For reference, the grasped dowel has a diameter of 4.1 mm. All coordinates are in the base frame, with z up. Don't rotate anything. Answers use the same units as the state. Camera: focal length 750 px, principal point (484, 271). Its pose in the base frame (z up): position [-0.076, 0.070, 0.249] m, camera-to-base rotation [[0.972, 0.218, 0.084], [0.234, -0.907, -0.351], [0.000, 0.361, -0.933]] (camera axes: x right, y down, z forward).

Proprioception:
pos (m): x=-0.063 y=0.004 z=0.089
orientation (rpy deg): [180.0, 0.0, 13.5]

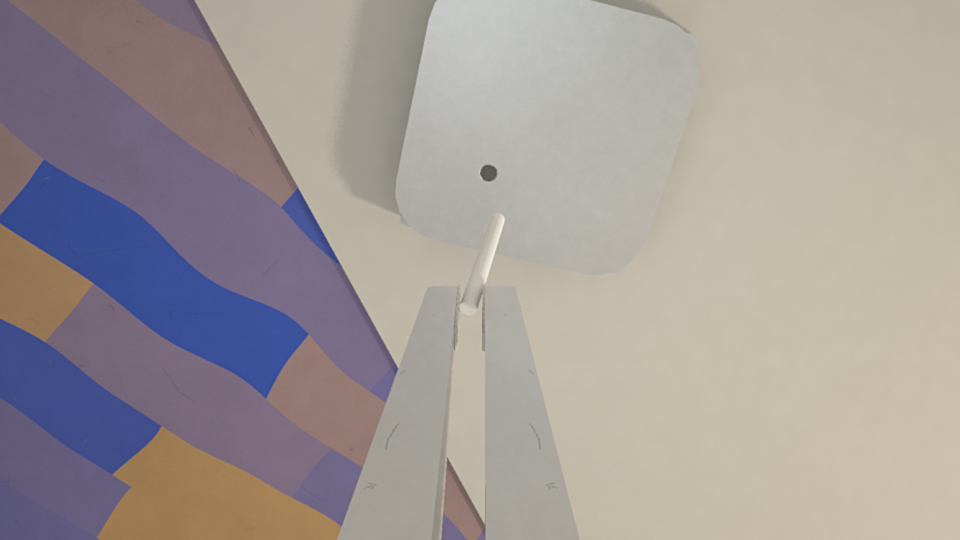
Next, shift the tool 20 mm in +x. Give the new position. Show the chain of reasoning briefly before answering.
Now at x=-0.063 y=0.004 z=0.089
Move by x=0.020 y=0.000 z=0.000
x: -0.063 + 0.020 = -0.043
y: 0.004 + 0.000 = 0.004
z: 0.089 + 0.000 = 0.089
Final answer: x=-0.043 y=0.004 z=0.089
